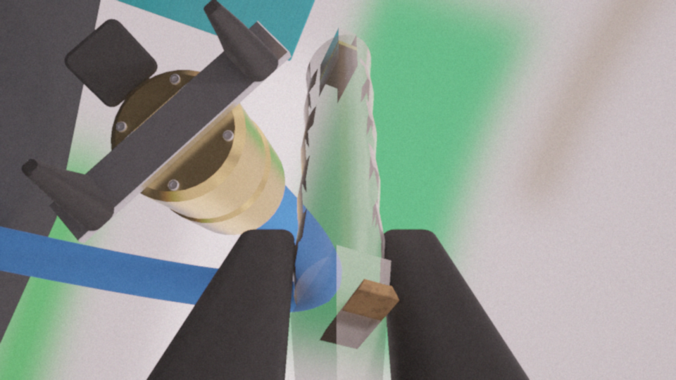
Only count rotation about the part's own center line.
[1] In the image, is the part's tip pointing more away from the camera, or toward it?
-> away
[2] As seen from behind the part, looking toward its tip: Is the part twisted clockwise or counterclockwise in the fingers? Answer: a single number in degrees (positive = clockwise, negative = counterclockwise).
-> 24
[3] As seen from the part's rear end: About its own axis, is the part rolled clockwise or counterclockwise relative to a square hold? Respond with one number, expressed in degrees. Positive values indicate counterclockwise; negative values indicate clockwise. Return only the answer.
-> -24
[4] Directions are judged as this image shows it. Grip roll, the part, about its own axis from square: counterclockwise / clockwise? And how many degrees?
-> 24° clockwise
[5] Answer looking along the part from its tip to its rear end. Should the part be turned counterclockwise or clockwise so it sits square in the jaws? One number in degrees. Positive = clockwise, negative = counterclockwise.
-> 24
